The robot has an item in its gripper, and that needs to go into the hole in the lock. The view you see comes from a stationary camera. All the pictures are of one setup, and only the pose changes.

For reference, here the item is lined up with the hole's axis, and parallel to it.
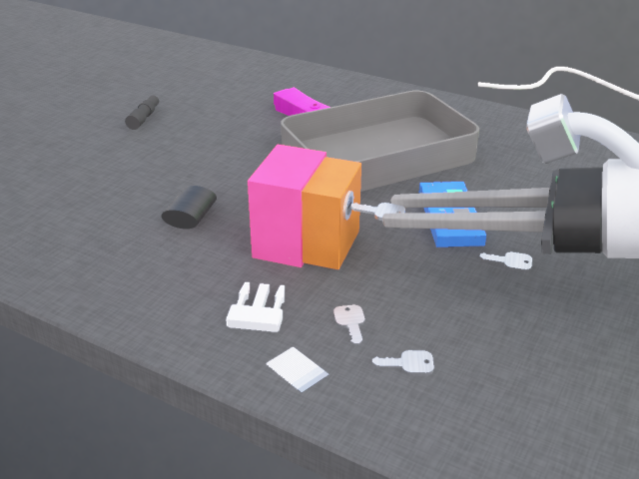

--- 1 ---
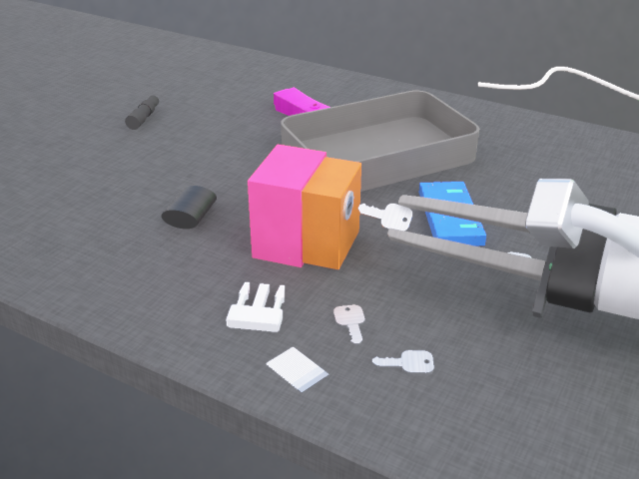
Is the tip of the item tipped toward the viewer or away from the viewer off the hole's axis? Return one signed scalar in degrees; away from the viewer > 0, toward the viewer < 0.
-3
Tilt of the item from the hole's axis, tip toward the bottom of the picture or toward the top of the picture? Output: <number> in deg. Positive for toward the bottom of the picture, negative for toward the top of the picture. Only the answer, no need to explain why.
-6
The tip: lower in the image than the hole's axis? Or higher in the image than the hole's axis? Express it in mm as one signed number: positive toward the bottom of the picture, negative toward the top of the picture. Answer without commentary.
+0.1
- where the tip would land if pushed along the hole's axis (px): (350,205)

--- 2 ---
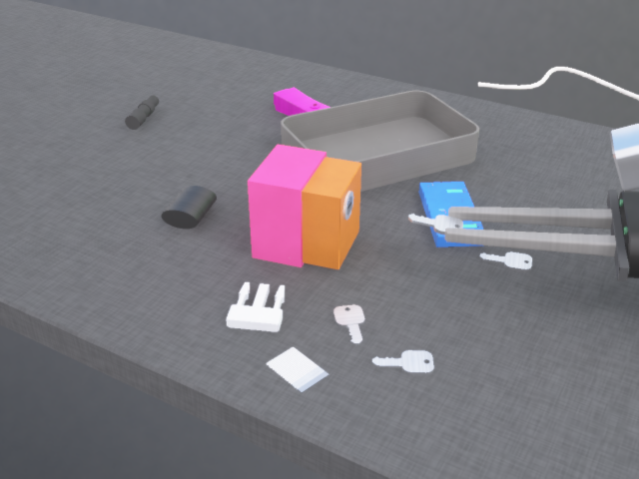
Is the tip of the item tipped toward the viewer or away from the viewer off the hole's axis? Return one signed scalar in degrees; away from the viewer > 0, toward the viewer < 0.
-9
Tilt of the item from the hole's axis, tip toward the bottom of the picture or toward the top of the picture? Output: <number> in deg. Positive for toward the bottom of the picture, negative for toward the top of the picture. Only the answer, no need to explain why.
-3
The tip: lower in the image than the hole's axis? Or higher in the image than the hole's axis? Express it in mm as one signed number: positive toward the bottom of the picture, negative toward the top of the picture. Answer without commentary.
+0.7
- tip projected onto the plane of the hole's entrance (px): (348,206)

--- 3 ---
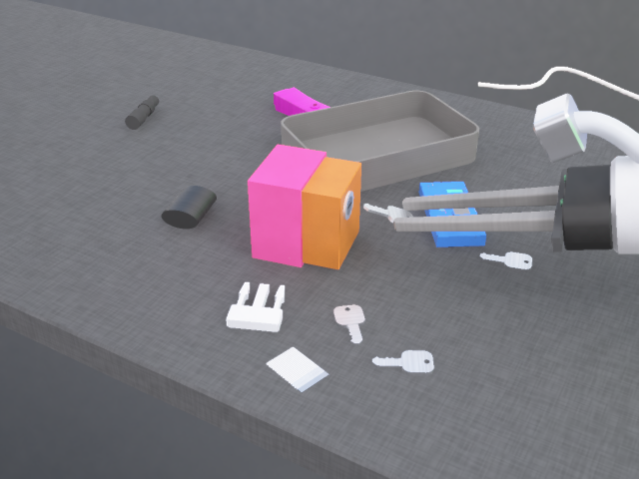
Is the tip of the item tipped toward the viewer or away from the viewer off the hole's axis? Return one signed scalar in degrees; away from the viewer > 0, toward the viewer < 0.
-29
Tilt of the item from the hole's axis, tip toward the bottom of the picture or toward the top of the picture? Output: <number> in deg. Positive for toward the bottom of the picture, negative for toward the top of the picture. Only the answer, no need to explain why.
-6
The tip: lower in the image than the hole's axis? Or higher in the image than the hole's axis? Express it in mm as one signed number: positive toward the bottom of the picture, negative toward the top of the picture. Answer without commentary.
-1.5
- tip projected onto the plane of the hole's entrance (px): (348,203)

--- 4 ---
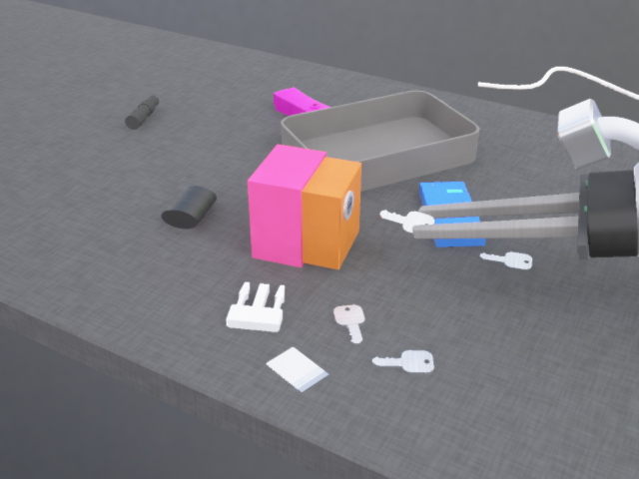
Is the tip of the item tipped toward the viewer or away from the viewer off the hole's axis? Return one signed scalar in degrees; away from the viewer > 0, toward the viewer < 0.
+1
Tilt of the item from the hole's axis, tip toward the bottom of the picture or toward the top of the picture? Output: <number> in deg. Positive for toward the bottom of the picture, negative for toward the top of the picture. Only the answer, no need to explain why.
-6
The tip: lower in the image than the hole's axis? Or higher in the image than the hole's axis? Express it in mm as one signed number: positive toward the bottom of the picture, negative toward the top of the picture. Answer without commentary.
+1.7
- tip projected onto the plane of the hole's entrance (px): (350,207)

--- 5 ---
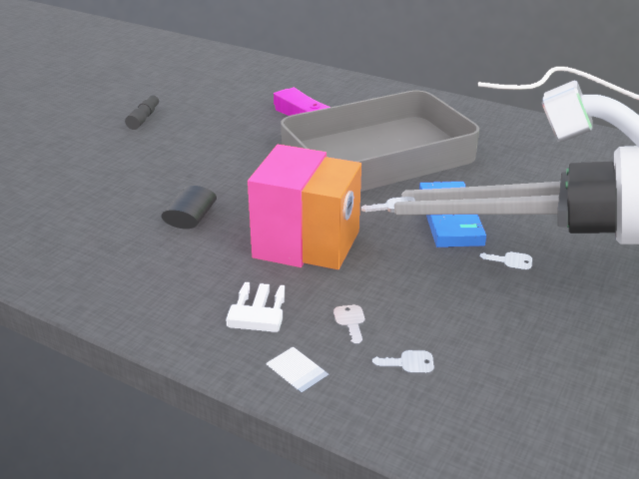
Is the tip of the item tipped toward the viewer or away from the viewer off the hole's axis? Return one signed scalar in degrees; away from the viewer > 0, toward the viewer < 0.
-10
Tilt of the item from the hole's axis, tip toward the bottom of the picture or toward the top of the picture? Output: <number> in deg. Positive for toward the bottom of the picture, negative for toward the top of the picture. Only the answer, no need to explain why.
+16
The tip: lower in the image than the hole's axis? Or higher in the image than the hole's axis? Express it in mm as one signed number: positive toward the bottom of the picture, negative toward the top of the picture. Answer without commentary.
+0.9
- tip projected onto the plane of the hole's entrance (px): (348,206)

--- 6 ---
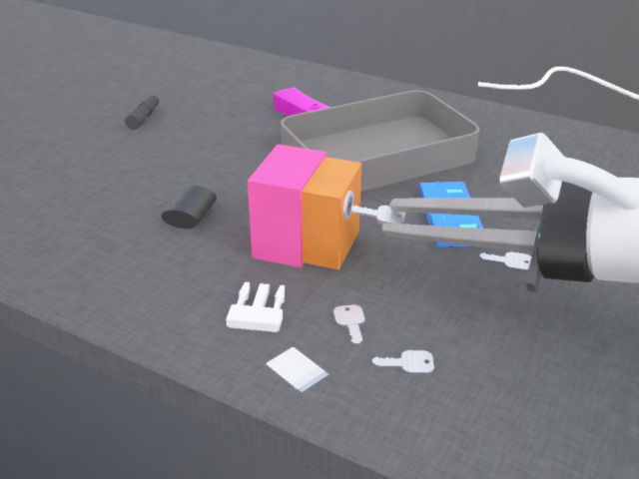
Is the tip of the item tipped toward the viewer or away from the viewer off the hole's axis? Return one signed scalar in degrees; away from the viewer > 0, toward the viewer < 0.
-10
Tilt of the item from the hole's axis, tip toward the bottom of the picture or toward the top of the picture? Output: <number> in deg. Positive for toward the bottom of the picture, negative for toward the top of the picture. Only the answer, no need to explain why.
-1
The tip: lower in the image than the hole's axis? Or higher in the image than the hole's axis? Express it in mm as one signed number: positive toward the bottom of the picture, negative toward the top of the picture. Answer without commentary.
+2.0
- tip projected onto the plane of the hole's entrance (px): (348,208)

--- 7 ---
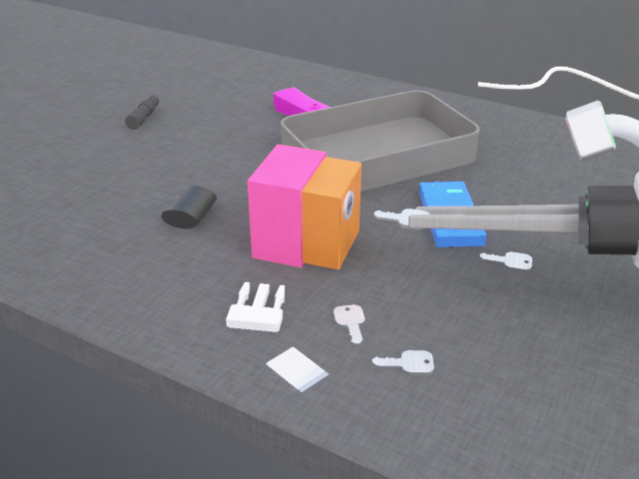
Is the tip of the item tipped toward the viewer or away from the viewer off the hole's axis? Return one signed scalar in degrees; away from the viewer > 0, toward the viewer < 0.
0
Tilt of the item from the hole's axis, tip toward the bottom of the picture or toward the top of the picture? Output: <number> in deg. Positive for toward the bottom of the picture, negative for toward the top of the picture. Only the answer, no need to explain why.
+2
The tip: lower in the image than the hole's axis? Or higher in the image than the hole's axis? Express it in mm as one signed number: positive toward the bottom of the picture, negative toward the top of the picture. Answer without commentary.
+2.8
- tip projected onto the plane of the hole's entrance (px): (346,208)
